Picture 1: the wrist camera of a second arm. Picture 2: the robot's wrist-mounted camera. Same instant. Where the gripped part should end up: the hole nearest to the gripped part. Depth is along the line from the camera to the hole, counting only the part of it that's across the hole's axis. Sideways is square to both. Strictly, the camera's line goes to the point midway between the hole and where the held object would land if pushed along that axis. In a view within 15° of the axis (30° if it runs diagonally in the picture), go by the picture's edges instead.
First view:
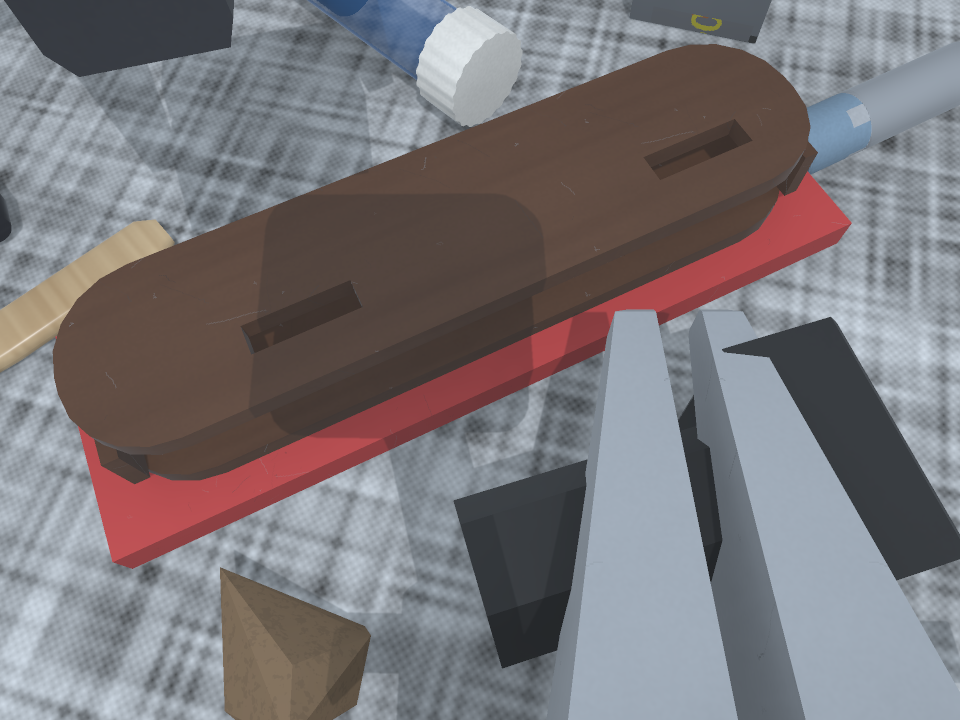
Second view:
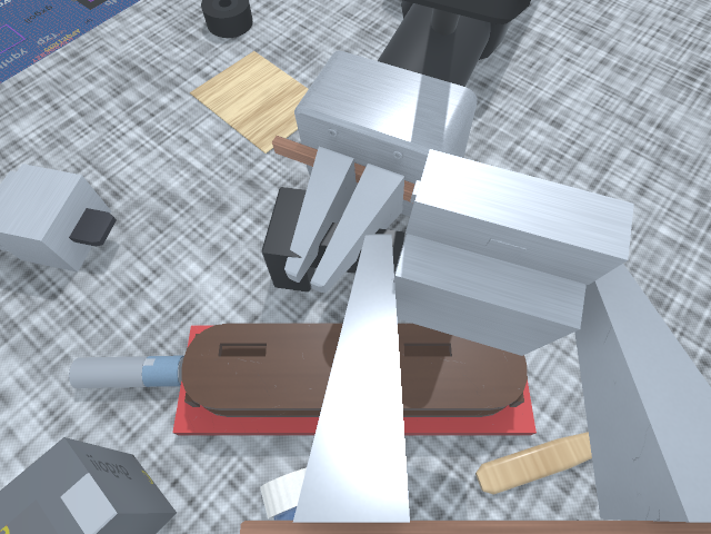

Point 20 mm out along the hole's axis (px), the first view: x=267, y=253
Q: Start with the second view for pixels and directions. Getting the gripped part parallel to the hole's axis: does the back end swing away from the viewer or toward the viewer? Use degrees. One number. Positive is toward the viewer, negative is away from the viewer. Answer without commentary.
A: -6.1
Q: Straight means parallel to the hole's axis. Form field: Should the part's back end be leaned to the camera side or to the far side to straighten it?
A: The back end should be leaned 6.1° to the far side.
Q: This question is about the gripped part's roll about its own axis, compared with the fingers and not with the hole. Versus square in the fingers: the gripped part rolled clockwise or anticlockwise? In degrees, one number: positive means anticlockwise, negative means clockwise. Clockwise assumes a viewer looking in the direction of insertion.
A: -16.7
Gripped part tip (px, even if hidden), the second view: x=452, y=297
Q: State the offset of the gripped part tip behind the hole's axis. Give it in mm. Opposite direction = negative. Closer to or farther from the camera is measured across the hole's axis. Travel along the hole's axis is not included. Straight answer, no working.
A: -0.2
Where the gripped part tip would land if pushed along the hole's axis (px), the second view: x=427, y=350
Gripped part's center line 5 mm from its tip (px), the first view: x=130, y=5
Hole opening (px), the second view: x=427, y=349
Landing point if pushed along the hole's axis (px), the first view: x=301, y=315
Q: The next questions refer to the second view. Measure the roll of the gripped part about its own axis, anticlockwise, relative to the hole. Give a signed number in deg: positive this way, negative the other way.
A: -16.7
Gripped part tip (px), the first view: x=156, y=51
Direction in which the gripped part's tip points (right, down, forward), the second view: [-0.02, 0.34, 0.94]
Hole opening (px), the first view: x=301, y=316
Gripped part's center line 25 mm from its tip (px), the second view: x=471, y=271
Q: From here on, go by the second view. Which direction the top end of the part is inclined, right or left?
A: It is inclined to the right.
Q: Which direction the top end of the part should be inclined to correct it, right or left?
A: It should be inclined to the left.
